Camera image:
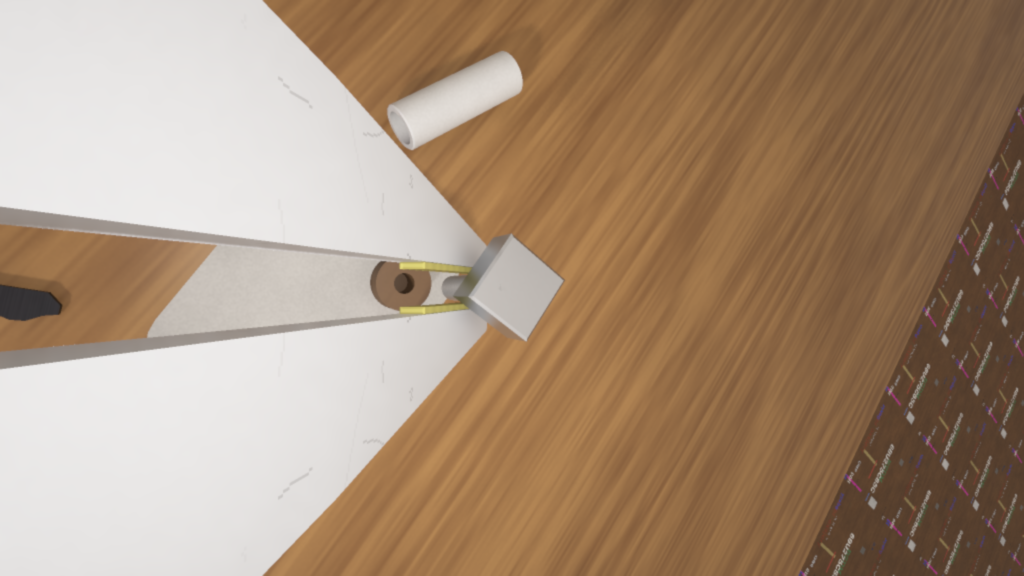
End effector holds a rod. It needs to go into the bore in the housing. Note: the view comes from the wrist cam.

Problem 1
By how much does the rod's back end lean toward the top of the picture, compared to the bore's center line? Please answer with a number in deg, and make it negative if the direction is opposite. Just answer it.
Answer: 3
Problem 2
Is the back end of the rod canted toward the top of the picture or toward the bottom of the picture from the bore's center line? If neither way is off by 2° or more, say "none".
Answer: up
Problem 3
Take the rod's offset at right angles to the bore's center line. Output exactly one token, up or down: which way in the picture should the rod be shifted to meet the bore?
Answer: down
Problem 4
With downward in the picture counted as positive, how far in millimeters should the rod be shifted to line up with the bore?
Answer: +0.7 mm
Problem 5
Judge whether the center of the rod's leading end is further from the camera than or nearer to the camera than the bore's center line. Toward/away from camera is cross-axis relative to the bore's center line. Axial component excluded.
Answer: further
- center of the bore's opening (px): (404, 283)
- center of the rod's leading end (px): (453, 288)
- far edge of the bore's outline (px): (414, 284)
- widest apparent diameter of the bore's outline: 21 px
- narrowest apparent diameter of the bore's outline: 21 px
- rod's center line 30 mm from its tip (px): (505, 288)
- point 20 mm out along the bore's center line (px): (423, 286)
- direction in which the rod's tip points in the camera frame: [-0.44, 0.00, 0.90]
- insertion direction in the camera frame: [-0.45, -0.05, 0.89]
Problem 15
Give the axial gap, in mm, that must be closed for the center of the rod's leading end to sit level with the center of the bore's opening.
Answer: Hard to tell from nearly end-on: about 28 to 44 mm. A side view would settle it.
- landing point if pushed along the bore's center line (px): (413, 282)
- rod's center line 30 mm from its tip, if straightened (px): (507, 295)
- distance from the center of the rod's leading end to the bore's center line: 2.9 mm
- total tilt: 3°
